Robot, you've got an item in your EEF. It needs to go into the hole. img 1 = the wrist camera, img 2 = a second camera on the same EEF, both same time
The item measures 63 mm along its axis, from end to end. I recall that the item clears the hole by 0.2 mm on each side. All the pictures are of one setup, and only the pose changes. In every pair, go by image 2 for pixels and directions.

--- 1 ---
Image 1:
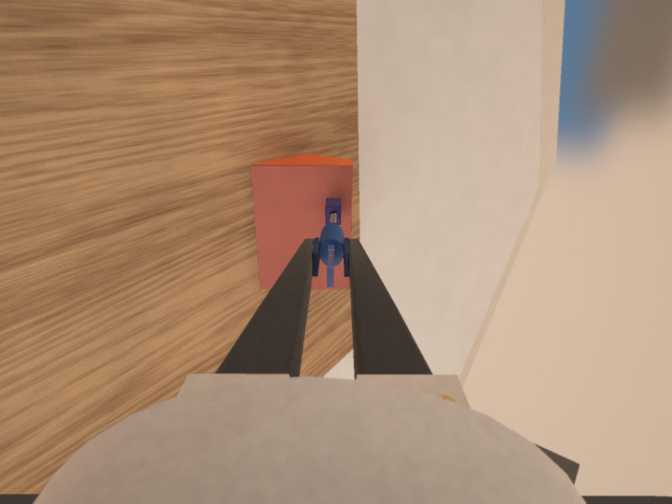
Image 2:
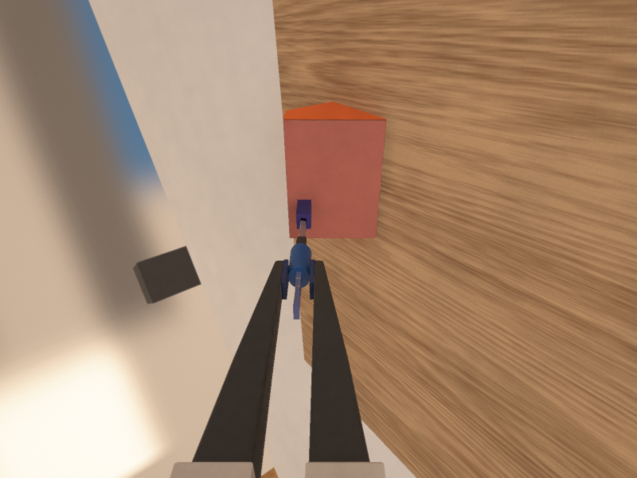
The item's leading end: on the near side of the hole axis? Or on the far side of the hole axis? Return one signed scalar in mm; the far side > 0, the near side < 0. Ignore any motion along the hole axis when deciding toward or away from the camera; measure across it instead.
0.0

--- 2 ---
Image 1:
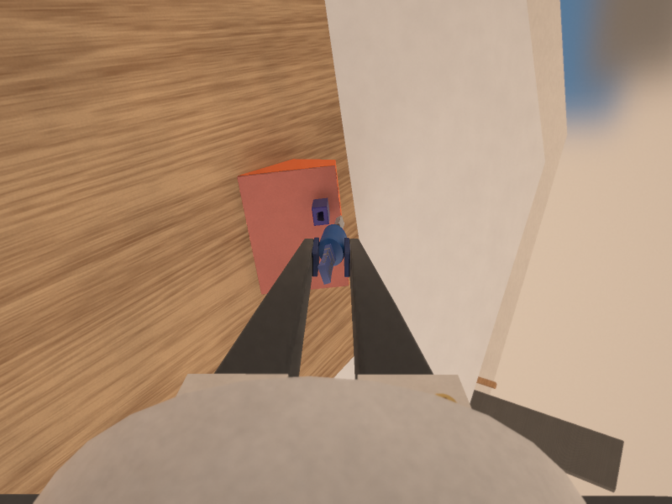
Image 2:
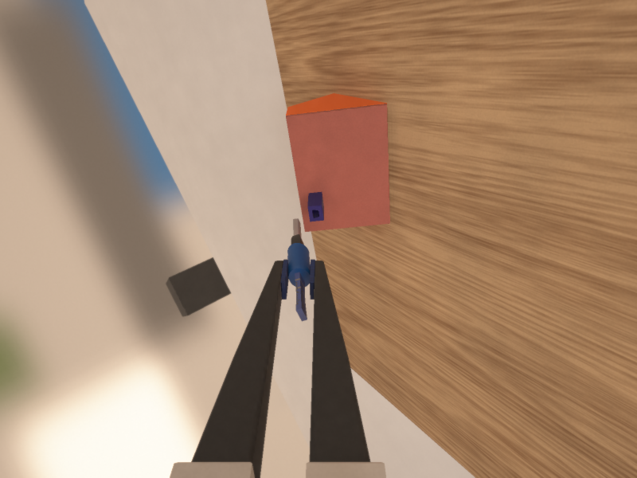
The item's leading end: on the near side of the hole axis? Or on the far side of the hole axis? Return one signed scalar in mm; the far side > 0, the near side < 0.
1.1
